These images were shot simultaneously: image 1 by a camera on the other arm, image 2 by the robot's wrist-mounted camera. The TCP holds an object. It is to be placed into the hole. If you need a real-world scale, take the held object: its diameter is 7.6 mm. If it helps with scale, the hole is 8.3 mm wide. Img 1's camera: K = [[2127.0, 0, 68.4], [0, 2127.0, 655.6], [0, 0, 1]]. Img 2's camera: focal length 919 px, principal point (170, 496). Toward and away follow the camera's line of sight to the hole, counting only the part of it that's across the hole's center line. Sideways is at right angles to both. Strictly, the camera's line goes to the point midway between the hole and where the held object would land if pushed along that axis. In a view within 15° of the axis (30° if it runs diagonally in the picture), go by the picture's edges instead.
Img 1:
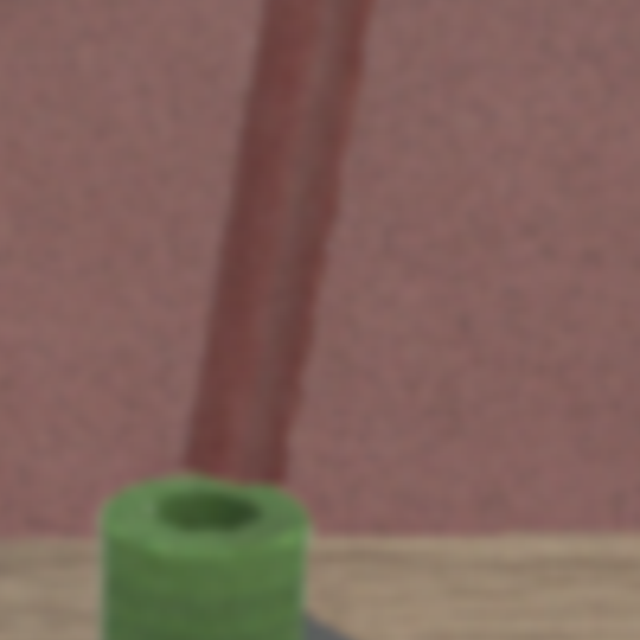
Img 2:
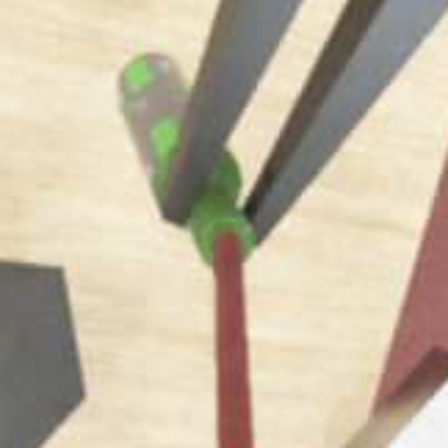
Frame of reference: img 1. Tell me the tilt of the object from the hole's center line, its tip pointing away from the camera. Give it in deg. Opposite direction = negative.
-9
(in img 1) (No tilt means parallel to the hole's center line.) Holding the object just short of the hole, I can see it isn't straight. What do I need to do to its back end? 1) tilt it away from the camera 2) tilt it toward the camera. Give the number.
2
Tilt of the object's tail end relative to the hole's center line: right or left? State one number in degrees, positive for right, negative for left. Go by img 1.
+8
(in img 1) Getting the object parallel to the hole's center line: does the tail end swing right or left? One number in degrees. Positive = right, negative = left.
-8
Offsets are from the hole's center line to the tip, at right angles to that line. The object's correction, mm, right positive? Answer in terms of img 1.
-1.9 mm
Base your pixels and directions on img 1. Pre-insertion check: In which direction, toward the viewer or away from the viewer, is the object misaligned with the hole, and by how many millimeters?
Toward the viewer, 2.1 mm
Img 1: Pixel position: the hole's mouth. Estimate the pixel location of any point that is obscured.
(205, 510)
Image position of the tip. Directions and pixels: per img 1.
(233, 473)
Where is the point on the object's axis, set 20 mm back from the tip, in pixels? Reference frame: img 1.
(285, 190)
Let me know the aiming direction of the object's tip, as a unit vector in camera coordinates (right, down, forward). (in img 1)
[-0.15, 0.94, 0.29]
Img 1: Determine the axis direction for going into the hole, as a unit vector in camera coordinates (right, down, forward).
[0.00, 0.90, 0.43]
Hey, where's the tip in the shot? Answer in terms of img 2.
(227, 243)
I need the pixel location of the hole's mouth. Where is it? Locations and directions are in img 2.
(227, 246)
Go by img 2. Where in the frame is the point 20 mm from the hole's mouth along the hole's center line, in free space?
(244, 282)
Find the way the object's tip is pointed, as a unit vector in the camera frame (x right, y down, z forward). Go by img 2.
[0.02, -0.71, 0.70]
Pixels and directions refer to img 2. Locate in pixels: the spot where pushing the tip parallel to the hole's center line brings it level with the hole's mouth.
(224, 237)
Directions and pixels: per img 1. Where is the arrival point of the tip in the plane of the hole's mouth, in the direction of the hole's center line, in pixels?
(231, 522)
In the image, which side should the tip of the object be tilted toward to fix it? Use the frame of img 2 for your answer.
Left
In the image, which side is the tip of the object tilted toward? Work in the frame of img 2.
Right
